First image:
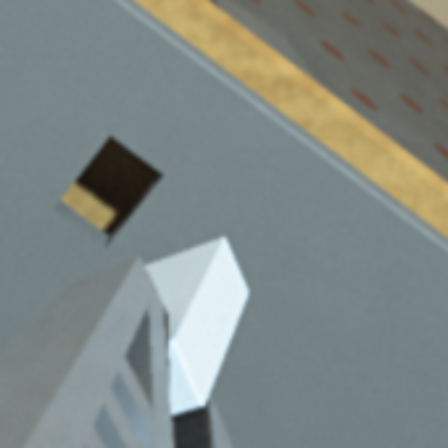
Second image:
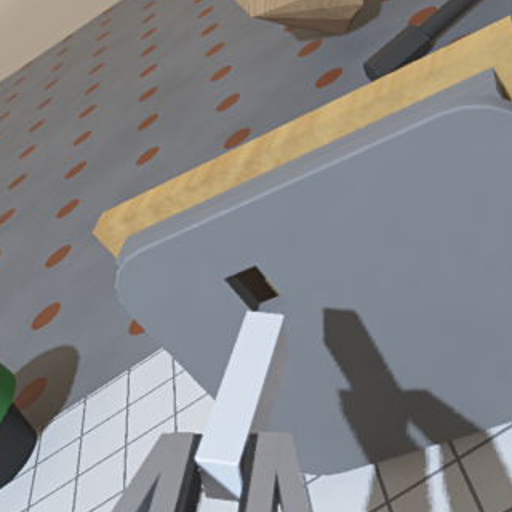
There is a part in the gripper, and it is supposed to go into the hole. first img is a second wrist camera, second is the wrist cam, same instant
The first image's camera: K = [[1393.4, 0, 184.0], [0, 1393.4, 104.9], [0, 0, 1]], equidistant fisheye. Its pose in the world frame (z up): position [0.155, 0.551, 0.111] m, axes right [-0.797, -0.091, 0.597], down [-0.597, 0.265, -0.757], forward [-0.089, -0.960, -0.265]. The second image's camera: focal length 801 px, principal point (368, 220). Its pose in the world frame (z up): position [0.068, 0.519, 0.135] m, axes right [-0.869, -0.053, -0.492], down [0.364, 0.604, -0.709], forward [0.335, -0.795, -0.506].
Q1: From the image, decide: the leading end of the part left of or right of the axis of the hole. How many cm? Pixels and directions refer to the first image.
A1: Right, 1.10 cm
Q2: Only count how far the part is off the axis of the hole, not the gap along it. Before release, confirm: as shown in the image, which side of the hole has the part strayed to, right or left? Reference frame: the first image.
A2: Right
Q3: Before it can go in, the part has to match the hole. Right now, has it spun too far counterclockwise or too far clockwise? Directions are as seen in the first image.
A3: clockwise
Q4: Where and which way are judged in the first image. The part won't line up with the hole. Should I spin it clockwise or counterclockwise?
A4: Spin it 29° counterclockwise.
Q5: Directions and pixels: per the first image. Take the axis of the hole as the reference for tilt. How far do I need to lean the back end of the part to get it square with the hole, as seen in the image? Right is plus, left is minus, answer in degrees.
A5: 6°
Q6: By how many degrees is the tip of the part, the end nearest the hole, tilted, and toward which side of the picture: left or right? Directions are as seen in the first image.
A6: 6° to the right
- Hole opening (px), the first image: (107, 192)
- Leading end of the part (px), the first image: (191, 280)
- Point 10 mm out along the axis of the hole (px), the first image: (94, 223)
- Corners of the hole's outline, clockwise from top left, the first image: (110, 135), (164, 174), (105, 248), (52, 209)
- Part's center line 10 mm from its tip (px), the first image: (172, 315)
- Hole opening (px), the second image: (256, 291)
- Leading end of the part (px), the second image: (268, 332)
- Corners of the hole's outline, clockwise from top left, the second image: (223, 278), (255, 265), (288, 304), (256, 316)
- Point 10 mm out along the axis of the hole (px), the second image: (247, 329)
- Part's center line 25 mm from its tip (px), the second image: (226, 466)
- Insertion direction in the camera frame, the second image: [0.05, -0.60, 0.79]
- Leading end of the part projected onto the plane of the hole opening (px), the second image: (284, 255)
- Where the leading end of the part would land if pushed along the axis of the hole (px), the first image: (206, 211)
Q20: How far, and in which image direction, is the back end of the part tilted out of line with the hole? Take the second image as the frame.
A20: 4° to the left
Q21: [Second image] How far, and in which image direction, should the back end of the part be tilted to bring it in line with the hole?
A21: 4° to the right
